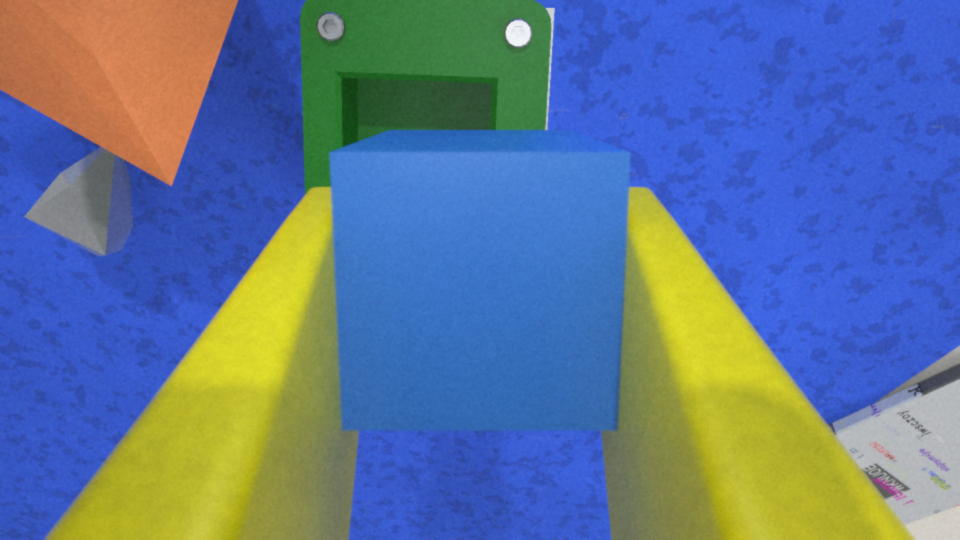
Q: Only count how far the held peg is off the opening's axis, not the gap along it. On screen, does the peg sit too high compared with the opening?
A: No
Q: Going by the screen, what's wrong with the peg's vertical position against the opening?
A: It's low
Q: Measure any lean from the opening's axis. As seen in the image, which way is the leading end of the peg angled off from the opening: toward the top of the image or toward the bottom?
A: bottom
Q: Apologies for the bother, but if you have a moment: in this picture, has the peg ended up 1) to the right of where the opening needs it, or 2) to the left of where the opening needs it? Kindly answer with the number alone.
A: 1
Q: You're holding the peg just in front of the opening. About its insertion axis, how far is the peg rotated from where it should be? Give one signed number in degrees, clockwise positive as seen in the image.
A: -2°
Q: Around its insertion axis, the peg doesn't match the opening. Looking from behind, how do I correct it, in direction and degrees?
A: Clockwise by 2°
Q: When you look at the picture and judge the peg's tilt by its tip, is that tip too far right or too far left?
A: The tip is too far left.
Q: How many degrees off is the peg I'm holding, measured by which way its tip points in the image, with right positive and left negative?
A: -4°
